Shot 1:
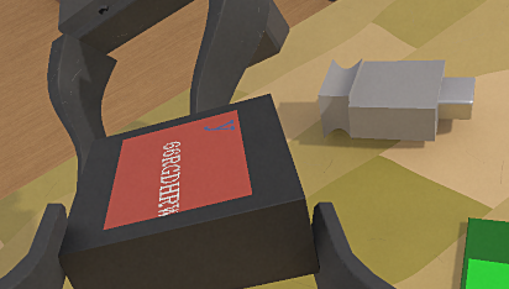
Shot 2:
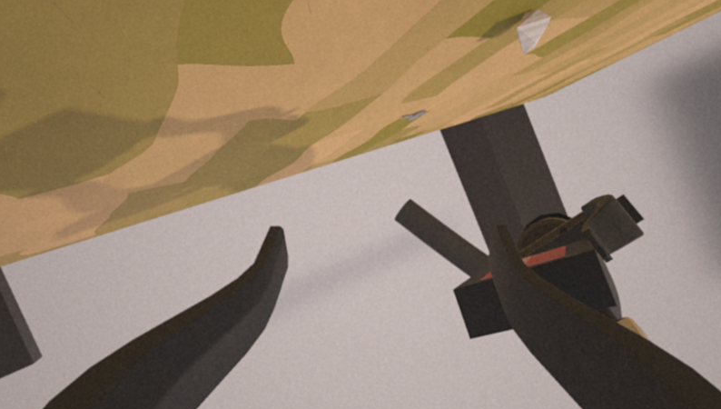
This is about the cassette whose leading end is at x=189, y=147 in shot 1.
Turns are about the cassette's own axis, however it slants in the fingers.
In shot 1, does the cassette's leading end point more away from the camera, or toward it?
Away
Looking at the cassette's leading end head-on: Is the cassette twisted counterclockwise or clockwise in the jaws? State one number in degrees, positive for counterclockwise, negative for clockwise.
-16
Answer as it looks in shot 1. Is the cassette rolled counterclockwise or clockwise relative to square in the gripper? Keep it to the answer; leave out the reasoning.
Counterclockwise
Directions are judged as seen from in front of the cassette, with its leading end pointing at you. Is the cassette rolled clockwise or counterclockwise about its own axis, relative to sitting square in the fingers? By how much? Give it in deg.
Clockwise, 16°
